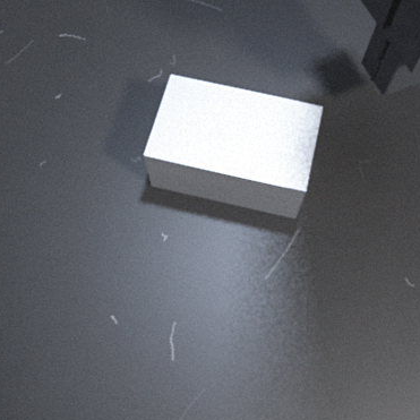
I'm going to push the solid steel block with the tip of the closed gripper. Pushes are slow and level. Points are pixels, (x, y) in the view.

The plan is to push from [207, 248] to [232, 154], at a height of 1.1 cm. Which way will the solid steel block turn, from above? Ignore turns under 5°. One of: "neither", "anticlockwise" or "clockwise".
neither
